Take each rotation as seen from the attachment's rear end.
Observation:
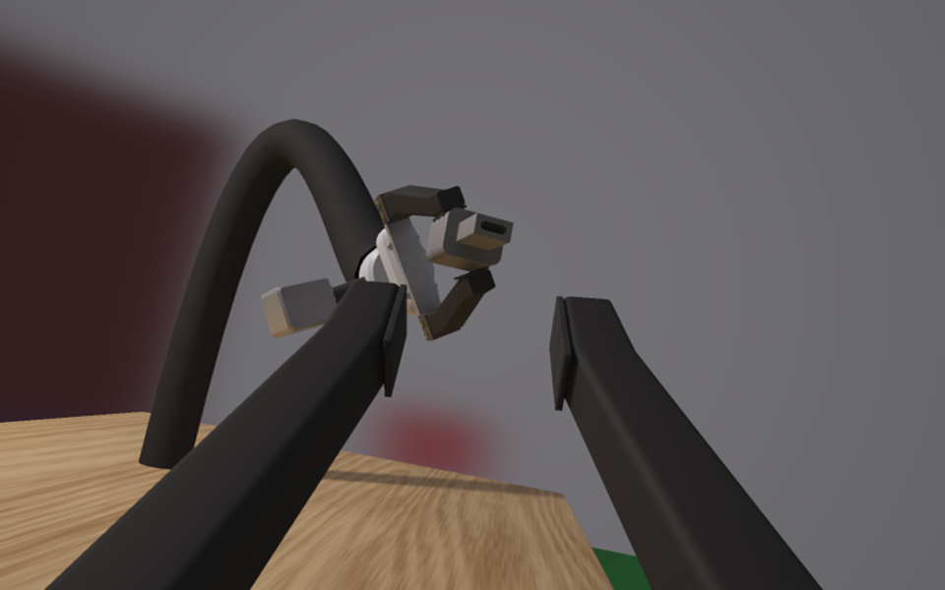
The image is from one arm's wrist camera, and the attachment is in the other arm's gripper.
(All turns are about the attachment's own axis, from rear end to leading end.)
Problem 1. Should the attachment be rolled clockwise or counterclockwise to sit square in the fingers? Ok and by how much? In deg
clockwise, 32°
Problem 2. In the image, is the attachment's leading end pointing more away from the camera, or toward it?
toward
